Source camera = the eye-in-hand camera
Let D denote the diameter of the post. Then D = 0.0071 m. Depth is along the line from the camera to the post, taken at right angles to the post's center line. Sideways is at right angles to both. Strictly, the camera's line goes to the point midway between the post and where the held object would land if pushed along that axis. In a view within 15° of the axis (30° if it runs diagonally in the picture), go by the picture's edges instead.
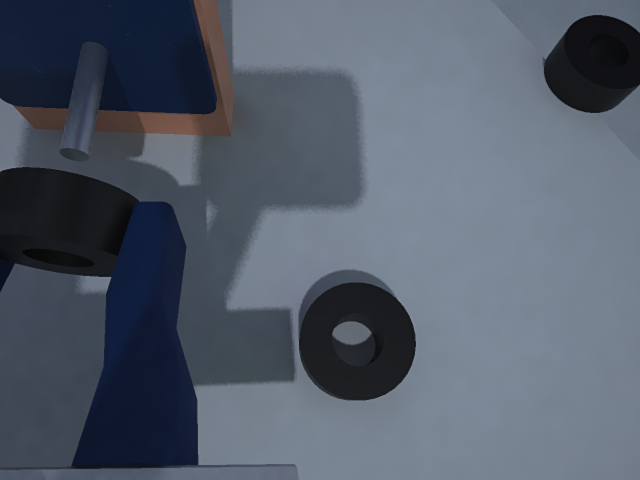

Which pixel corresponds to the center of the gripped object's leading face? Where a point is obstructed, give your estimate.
[74, 198]

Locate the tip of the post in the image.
[74, 154]

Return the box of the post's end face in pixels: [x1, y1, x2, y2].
[59, 148, 89, 161]

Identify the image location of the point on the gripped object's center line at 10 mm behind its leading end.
[65, 234]

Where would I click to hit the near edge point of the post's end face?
[75, 149]

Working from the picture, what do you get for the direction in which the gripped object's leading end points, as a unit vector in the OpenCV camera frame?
[0.06, -0.95, 0.32]

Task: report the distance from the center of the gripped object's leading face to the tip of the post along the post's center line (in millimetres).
10.8 mm

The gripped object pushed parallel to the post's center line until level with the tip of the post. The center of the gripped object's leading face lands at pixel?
[81, 161]

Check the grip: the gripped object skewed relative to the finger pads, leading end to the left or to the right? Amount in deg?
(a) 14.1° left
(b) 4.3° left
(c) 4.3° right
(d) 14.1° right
c

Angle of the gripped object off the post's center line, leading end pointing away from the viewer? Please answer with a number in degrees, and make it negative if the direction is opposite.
-1.7

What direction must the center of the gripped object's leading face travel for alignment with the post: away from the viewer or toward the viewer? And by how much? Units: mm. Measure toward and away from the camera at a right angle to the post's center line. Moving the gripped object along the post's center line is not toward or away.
Toward, 3.2 mm

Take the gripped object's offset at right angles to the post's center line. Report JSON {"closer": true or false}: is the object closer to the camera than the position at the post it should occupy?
{"closer": false}

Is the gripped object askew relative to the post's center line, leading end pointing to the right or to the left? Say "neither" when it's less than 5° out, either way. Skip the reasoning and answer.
neither
